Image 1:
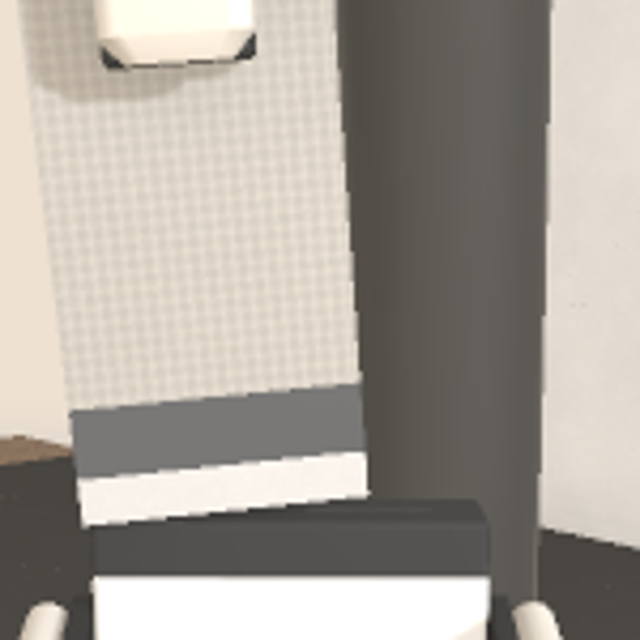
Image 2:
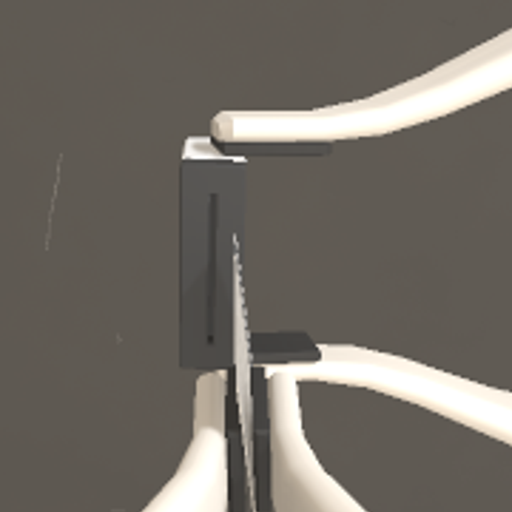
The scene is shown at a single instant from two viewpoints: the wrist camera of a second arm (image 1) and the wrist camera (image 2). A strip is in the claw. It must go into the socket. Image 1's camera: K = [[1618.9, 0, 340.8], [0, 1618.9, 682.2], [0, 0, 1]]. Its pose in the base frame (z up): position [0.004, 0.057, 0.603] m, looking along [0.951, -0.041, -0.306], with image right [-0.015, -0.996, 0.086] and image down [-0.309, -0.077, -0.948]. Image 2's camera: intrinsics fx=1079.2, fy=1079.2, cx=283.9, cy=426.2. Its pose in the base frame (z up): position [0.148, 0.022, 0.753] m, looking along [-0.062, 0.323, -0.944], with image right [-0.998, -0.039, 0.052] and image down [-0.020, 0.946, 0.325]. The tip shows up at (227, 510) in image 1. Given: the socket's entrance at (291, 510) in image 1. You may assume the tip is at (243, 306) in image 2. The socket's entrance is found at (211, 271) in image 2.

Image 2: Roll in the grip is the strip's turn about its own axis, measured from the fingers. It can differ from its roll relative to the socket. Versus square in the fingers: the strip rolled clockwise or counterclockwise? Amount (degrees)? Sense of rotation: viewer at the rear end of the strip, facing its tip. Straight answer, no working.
counterclockwise, 5°

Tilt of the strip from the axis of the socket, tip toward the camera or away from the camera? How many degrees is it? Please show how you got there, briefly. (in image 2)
If it were straight, the strip would be seen about 17° from end-on
It's seen about 22° from end-on
Its rear end leans 22 - 17 = 5° away from the camera, so its tip points toward the camera
So: toward, 5°

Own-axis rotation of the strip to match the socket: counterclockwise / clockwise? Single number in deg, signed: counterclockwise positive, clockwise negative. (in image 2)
-8

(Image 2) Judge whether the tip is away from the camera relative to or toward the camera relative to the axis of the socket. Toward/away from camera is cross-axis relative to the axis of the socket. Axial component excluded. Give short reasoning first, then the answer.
Image 2: tip at (243, 306), socket at (211, 271)
Image 1: tip at (227, 510), socket at (291, 510)
Let g be the gap along the axis, d the offset away from image 2's camera, and s the offset to the right in image 2
s ≈ 5.4 mm
In image 2 it looks 5.6 mm out along the axis: 0.26 g + 0.96 d - 0.05 s = 5.6
In image 1 it looks 0.0 mm out along the axis: 0.98 g - 0.21 s = 0.0
Solving: g = 1.2 mm, d = 5.8 mm
So: away

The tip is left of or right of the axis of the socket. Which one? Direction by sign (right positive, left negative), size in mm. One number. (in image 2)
5.4
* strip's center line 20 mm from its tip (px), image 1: (204, 277)
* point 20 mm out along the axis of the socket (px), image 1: (291, 286)
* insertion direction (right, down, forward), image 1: [-0.01, 0.95, 0.31]
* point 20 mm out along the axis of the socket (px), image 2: (210, 306)
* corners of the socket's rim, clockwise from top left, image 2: (209, 196), (215, 196), (213, 342), (207, 342)
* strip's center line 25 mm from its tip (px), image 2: (245, 368)
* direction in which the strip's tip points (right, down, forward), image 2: [-0.05, -0.47, 0.88]
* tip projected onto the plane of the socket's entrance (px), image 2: (243, 304)
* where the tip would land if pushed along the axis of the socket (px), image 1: (227, 523)
